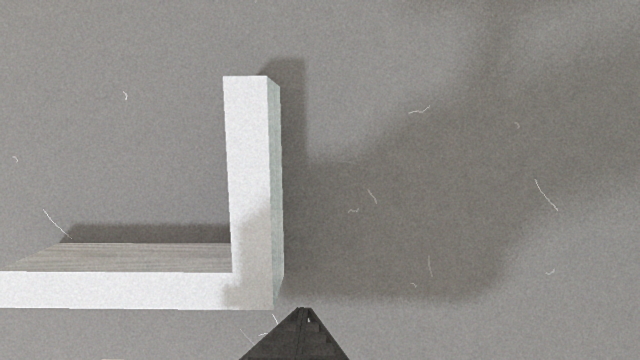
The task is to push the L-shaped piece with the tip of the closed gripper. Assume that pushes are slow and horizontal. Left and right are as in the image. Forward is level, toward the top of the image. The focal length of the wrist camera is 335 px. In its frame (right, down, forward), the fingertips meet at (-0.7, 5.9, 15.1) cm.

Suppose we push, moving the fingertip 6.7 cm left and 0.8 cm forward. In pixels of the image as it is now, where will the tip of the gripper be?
(156, 293)

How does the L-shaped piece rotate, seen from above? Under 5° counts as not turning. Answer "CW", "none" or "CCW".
none

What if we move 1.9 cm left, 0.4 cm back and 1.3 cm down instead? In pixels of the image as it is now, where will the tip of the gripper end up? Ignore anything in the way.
(268, 304)

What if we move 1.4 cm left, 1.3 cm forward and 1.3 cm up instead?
(265, 298)

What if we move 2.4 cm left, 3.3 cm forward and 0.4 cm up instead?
(246, 245)

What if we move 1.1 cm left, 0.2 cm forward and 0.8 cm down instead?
(281, 298)

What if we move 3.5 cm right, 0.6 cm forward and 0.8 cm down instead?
(380, 290)
